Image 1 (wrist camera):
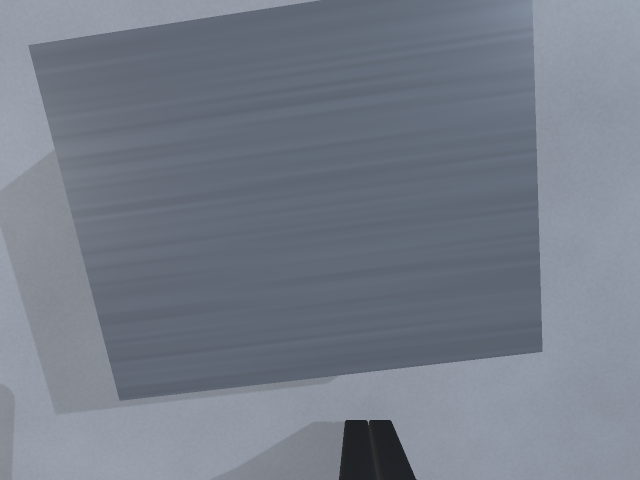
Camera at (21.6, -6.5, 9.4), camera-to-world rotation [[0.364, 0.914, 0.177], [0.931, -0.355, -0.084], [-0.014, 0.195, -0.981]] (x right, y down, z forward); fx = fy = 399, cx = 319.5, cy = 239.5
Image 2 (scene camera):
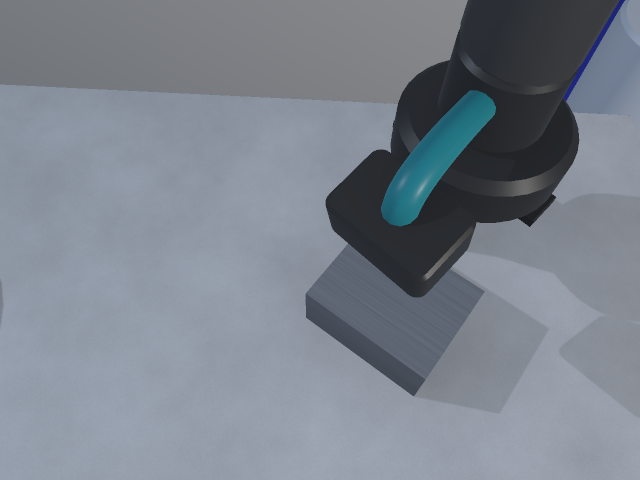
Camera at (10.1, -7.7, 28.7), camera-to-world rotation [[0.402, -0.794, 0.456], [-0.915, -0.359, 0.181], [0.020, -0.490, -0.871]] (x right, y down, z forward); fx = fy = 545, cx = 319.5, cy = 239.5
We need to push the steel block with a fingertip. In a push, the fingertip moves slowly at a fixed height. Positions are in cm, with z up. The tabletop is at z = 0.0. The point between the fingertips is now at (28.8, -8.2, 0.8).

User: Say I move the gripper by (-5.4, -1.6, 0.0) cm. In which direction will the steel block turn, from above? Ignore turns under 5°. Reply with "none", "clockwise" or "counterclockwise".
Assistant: clockwise
